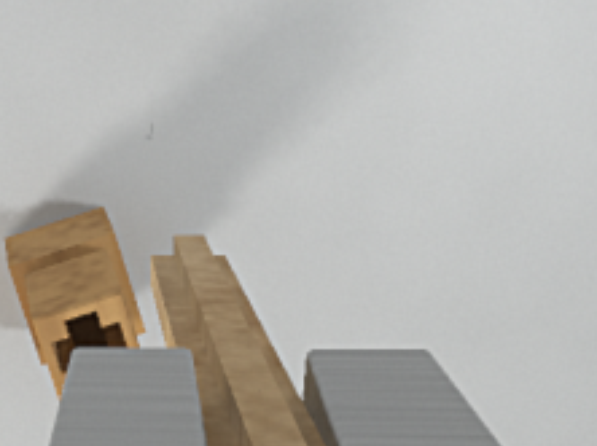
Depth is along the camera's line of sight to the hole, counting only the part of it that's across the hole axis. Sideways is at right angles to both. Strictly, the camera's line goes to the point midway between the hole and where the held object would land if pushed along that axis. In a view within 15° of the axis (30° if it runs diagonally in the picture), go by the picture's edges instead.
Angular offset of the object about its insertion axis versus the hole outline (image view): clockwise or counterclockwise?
clockwise

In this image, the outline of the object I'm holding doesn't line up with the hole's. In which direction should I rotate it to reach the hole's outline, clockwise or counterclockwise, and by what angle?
Counterclockwise, 17°.

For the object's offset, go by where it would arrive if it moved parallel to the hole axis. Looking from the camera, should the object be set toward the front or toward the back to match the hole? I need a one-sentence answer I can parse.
It should be set toward the back.

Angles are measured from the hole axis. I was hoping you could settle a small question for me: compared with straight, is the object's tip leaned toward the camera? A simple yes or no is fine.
No

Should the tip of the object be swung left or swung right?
It should be swung left.

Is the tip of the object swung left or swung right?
It's swung right.

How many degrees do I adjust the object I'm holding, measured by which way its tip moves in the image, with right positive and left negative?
-3°

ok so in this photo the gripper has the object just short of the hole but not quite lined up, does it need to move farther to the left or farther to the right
farther to the left

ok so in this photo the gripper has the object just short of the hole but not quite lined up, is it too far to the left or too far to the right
too far to the right

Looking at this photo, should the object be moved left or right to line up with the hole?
It should be moved left.
